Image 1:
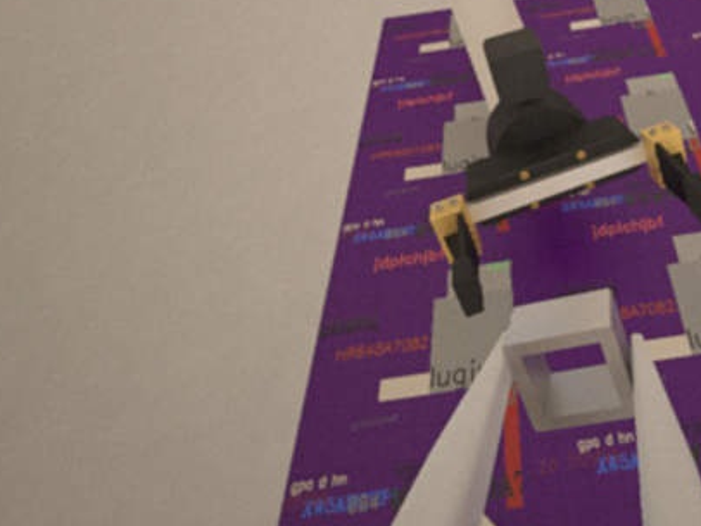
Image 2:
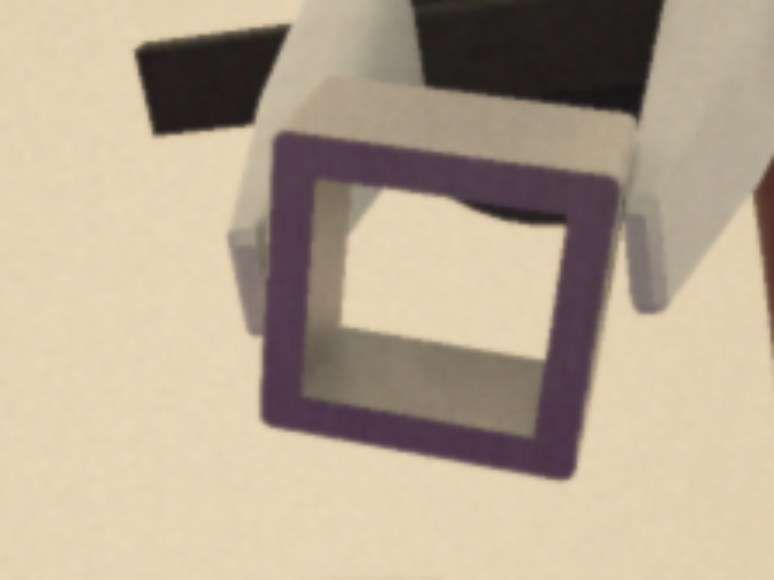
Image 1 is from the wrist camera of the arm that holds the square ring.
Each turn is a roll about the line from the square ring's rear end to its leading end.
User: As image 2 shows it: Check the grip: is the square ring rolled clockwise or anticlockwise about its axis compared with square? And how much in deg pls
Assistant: 14° clockwise
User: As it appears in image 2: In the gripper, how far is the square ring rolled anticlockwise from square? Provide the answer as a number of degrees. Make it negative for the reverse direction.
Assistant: -14
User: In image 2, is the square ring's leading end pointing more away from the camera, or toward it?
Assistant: Toward
